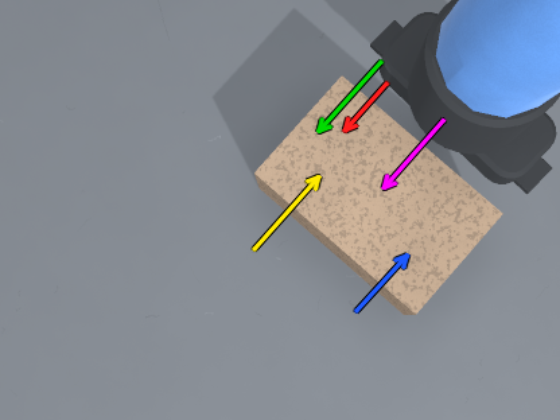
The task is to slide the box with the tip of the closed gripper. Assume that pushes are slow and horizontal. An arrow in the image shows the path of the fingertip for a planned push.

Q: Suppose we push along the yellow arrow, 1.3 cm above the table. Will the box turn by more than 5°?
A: Yes
